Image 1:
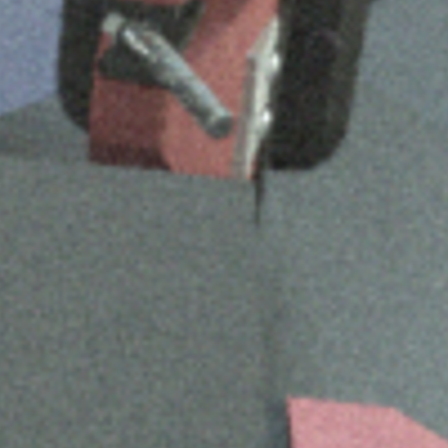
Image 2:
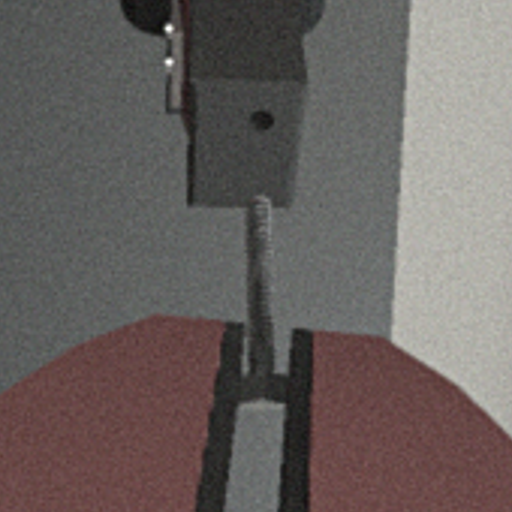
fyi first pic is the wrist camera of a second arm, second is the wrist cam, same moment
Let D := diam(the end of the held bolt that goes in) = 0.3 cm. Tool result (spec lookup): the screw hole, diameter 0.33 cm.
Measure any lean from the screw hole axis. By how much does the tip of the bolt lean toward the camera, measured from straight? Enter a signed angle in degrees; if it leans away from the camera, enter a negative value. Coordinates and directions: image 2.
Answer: 27°
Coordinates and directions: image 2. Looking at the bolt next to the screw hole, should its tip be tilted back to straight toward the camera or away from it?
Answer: Its tip should be tilted back away from the camera.
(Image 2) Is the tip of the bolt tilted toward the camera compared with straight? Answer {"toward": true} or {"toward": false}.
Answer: {"toward": true}
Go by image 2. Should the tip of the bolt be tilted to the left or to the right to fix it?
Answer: The tip should be tilted to the left.
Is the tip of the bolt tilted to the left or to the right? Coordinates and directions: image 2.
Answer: The tip is tilted to the right.
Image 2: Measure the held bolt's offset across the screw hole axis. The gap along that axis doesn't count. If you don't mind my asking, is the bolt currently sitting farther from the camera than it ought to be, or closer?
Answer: closer
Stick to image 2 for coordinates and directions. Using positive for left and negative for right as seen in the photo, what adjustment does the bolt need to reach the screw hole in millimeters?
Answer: -1 mm
